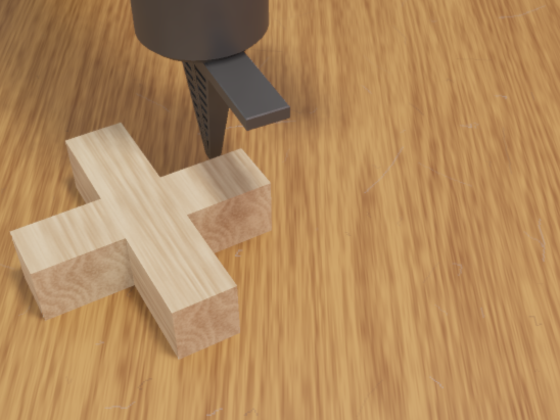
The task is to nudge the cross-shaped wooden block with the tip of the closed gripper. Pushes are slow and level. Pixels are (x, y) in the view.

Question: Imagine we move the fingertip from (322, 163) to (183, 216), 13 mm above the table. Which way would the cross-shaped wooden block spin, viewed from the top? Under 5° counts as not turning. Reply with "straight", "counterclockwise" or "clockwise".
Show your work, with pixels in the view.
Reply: In the view, it goes mostly left.
The center of mass is at (147, 230).
The push's line passes through the center of mass.
Pushing left, through the center of mass, slides it with almost no turn.
Answer: straight
